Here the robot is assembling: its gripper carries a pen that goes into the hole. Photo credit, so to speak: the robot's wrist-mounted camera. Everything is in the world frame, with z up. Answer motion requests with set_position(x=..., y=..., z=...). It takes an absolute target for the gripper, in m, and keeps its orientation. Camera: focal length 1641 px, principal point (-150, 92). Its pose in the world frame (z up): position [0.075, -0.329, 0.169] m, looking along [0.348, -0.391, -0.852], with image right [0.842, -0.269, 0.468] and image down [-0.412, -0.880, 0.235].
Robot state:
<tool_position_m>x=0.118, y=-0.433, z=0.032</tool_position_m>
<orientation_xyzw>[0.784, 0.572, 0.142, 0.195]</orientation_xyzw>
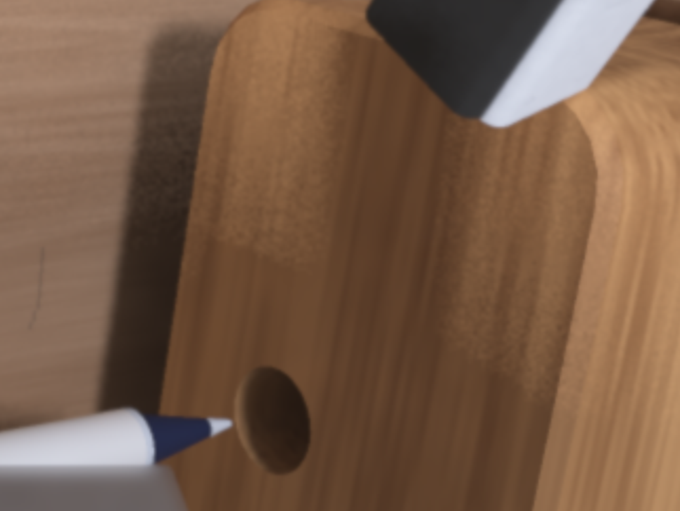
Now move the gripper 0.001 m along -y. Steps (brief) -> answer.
Now at x=0.118, y=-0.433, z=0.032
Move by x=0.000, y=-0.001, z=0.000
x: 0.118 + 0.000 = 0.118
y: -0.433 - 0.001 = -0.434
z: 0.032 + 0.000 = 0.032
=> set_position(x=0.118, y=-0.434, z=0.032)
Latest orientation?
[0.784, 0.572, 0.142, 0.195]
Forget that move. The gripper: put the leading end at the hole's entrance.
set_position(x=0.123, y=-0.436, z=0.033)
